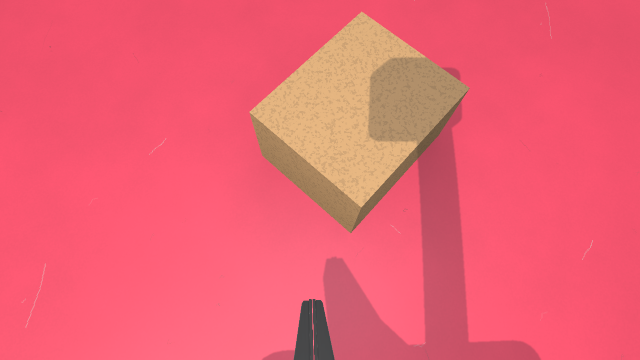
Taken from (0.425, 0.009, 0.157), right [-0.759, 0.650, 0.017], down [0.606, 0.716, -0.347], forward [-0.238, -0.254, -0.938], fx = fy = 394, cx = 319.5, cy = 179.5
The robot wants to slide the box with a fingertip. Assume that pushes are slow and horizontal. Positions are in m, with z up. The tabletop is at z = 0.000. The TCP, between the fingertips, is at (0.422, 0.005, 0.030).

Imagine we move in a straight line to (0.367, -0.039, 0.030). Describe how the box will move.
It slides along with almost no turn.
